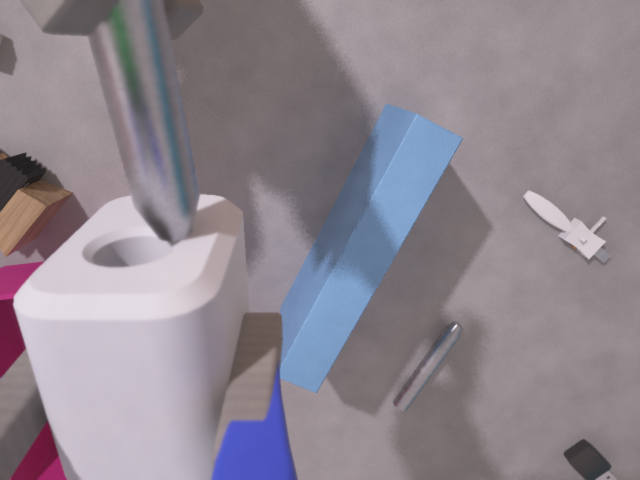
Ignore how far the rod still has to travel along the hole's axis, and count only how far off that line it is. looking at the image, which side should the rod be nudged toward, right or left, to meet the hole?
left

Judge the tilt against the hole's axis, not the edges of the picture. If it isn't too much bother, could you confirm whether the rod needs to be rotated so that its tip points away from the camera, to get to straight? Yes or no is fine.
No

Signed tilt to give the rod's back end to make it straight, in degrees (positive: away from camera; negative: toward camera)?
+5°

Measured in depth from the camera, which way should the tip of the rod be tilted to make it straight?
Toward the camera

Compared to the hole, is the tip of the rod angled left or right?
Right.

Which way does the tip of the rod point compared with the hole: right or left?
Right

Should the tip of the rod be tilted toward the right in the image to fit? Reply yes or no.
no

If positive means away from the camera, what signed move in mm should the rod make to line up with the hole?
-1.7 mm
